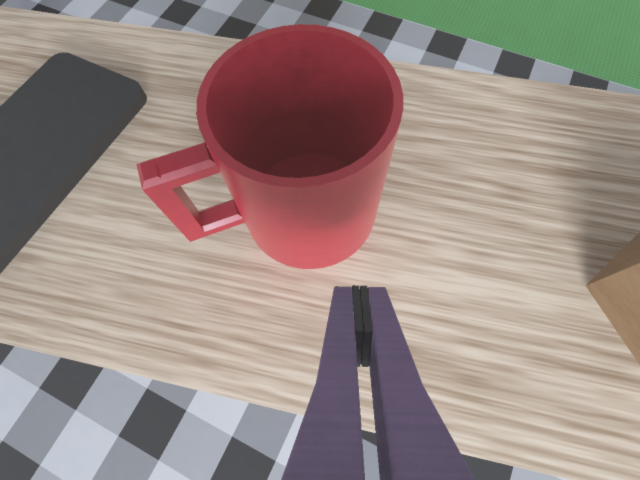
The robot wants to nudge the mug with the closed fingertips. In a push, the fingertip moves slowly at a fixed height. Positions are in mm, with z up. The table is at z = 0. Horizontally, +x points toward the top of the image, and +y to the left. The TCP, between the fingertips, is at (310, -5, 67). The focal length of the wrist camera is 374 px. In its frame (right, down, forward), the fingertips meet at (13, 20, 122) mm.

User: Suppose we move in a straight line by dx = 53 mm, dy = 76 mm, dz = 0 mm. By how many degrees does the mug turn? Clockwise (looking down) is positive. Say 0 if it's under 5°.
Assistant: 13

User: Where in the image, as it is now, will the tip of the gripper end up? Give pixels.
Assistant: (153, 167)

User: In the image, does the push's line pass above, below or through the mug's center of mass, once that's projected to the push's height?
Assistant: Below it
